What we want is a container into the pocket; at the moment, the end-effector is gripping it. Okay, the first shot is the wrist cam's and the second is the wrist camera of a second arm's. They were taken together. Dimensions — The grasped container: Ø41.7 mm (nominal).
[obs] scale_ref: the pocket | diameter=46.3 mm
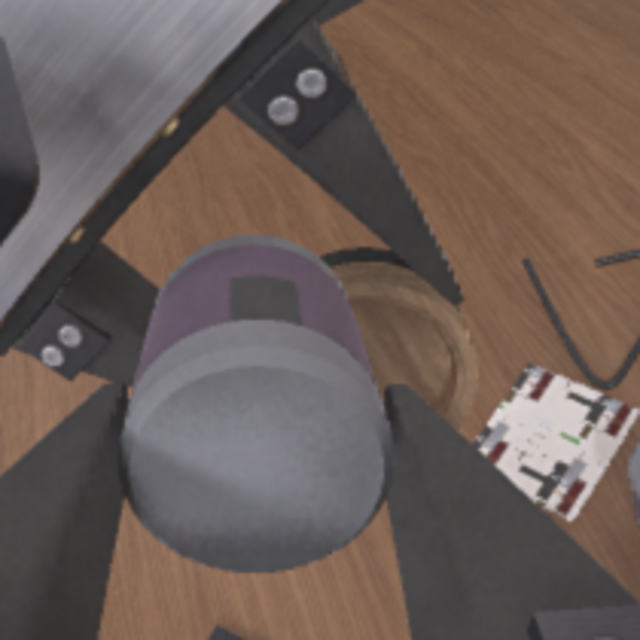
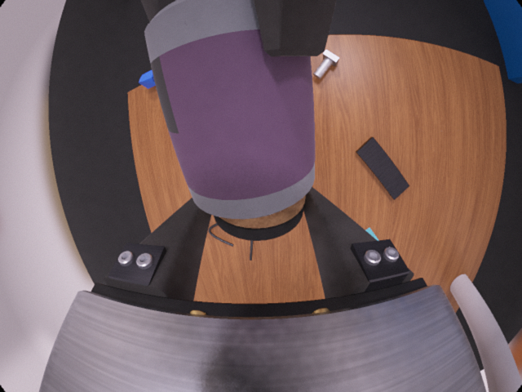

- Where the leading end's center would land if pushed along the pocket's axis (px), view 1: (259, 284)

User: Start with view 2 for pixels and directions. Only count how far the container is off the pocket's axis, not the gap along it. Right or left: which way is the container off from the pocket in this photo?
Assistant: It's off to the left.

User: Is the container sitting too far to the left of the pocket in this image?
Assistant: Yes
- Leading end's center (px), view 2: (252, 180)
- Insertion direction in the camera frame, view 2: [0.02, 0.79, 0.61]
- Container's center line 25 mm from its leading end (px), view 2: (239, 108)
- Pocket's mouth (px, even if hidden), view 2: (256, 174)

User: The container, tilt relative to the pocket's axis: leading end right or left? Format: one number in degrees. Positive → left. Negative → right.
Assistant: -6
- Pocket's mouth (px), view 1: (367, 385)
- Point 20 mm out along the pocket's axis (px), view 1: (371, 432)
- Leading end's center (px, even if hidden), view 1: (252, 326)
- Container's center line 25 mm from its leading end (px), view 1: (254, 384)
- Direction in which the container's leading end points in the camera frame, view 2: [0.13, 0.80, 0.59]
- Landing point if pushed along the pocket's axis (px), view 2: (255, 224)

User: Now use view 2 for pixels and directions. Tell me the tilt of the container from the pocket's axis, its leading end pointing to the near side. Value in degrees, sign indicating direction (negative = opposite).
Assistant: 2

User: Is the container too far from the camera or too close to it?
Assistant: Too close to the camera, by 38.0 mm.

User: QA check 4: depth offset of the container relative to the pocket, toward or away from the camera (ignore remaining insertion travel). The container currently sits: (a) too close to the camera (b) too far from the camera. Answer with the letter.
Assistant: a
